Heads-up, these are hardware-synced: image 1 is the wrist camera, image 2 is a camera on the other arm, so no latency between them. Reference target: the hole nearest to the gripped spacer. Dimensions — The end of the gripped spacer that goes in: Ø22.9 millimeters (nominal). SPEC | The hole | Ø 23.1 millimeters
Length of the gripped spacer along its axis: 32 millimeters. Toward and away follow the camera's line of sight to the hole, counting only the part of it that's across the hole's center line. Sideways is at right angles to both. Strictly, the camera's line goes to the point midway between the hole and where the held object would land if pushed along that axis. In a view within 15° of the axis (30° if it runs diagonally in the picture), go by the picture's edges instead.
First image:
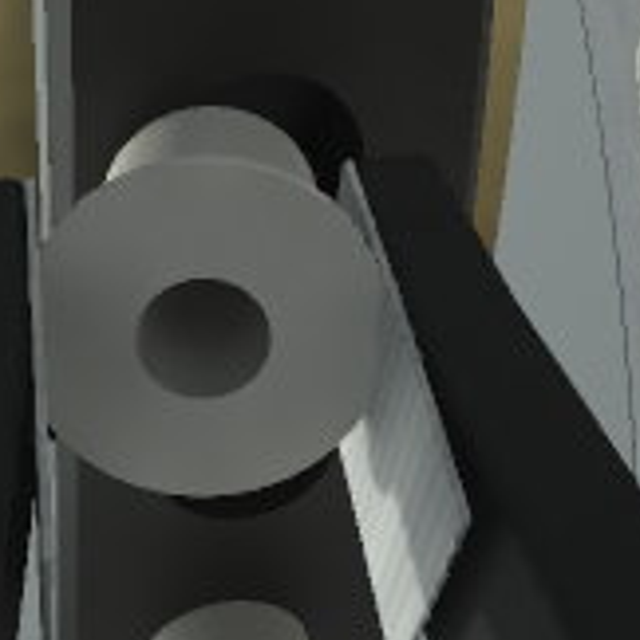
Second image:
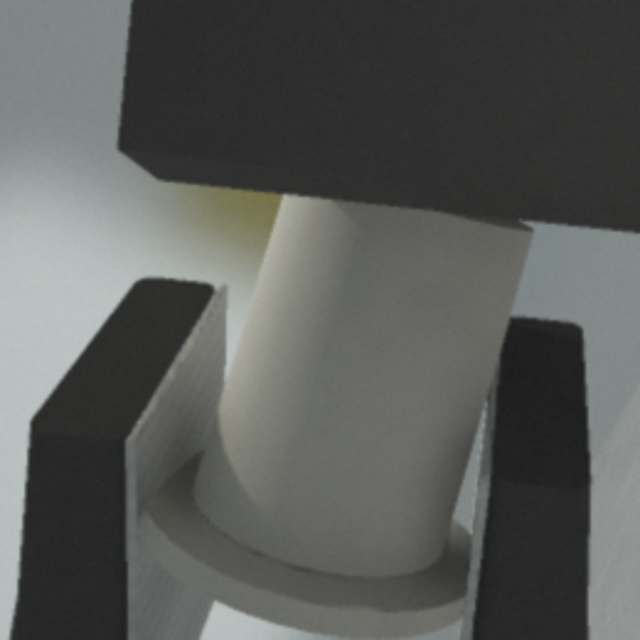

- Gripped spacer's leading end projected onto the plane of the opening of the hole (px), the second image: [421, 146]
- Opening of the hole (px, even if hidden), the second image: [489, 157]
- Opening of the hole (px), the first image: [261, 170]
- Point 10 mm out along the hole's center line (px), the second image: [477, 266]
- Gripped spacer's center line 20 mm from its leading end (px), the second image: [352, 409]
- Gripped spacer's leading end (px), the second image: [415, 195]
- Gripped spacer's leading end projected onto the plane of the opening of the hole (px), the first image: [203, 191]
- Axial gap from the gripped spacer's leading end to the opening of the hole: 4.5 mm
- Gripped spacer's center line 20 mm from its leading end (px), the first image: [206, 284]
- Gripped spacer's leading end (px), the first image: [209, 210]
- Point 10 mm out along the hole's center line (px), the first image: [280, 212]
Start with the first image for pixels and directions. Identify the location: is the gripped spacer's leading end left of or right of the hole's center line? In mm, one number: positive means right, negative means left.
-6.7
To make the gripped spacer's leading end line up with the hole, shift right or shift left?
Right
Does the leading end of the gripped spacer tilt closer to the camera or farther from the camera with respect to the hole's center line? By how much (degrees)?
11 degrees farther
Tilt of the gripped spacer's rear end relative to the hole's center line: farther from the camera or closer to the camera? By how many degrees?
11 degrees closer
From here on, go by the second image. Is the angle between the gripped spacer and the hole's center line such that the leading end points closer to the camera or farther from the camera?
Farther
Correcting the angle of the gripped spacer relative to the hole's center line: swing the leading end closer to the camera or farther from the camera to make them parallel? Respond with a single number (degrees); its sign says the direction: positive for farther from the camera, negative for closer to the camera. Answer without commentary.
-7
